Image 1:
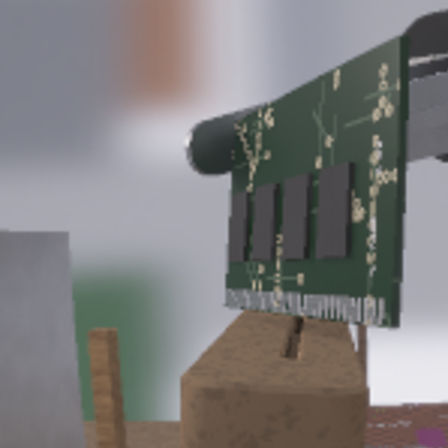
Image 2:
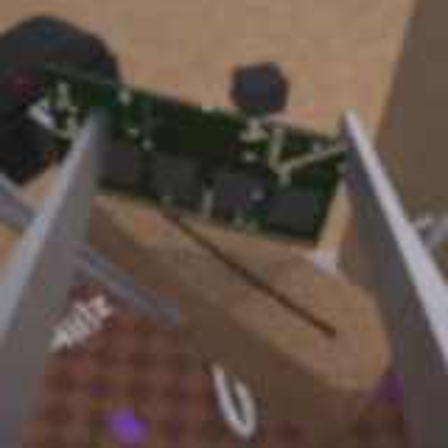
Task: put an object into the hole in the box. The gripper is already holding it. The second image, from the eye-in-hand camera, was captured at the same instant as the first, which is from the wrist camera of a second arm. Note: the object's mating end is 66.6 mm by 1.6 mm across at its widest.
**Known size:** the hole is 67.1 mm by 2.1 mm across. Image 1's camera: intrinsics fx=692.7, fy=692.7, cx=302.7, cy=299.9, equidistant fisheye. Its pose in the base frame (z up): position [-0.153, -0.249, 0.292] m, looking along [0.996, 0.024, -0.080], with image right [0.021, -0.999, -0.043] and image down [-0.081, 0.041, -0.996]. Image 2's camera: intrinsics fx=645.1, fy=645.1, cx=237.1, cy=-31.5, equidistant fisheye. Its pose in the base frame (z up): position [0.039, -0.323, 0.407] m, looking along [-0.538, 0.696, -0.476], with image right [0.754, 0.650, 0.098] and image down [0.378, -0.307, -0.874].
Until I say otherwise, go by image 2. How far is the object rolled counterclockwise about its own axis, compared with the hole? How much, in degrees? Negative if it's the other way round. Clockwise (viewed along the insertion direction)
27

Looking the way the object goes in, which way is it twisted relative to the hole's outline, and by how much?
Counterclockwise, 27°

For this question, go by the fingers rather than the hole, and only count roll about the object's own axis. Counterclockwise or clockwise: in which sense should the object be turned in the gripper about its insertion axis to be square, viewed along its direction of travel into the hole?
Counterclockwise

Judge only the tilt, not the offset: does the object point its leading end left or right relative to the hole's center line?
left

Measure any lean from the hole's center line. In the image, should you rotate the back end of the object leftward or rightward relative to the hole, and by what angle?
Leftward, 3°

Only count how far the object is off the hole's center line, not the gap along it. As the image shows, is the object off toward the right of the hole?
No

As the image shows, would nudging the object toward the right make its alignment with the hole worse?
No

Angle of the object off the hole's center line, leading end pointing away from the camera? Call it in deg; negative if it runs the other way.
3

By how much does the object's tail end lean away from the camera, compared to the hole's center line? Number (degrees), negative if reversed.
-3

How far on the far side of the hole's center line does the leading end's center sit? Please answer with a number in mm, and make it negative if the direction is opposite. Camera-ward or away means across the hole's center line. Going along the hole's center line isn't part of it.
10.0

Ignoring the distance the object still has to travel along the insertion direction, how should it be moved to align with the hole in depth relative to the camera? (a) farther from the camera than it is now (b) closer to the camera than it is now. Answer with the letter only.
b
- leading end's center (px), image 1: (291, 315)
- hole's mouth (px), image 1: (296, 327)
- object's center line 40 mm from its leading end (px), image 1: (302, 98)
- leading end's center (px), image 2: (185, 216)
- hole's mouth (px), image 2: (224, 257)
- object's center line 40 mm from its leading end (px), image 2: (191, 111)
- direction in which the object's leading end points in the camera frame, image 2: [-0.09, 0.82, 0.57]
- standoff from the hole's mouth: 4.1 mm
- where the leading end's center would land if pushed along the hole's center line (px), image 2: (186, 226)
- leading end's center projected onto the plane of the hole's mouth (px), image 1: (290, 337)

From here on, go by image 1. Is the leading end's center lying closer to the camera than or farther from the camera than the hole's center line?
closer

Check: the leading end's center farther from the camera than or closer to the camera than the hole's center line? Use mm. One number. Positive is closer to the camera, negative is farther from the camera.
13.6

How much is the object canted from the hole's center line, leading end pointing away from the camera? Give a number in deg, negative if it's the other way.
-5
